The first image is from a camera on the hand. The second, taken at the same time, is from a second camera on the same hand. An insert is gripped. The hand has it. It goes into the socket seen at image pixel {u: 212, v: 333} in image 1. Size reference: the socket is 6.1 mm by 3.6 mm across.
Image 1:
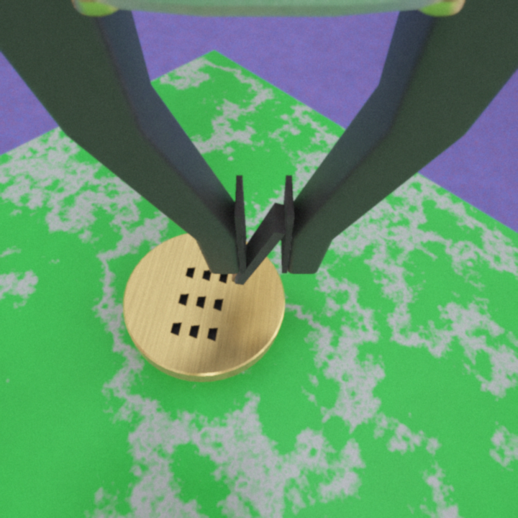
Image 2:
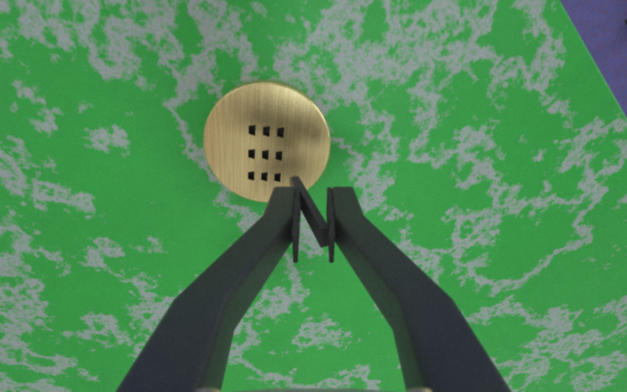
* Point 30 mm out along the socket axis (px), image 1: (211, 300)
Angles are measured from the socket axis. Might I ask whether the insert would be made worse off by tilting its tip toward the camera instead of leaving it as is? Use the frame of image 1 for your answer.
No
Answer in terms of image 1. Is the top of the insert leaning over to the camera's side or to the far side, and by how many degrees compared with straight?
To the camera's side, 6 degrees.
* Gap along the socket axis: 27 mm
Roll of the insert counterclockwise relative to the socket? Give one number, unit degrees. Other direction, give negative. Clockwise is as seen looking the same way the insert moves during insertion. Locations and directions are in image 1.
7
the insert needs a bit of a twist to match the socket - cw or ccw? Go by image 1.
cw
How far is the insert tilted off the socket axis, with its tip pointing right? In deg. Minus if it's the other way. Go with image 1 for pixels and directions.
-14
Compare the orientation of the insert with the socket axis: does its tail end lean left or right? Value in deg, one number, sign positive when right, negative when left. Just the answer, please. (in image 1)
14
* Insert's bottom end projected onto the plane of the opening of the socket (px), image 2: (290, 158)
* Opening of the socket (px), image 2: (277, 177)
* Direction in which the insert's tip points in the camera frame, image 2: [-0.34, -0.55, 0.76]
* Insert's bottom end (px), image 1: (235, 277)
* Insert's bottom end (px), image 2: (292, 180)
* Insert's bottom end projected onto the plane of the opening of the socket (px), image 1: (233, 308)
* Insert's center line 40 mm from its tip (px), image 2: (322, 233)
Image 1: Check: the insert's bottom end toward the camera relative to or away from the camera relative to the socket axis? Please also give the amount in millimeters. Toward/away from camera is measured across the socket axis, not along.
Away, 11 mm
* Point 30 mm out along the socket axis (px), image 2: (277, 204)
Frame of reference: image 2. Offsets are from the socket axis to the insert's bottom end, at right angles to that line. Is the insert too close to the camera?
Yes.
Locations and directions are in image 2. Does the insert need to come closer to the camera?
No.
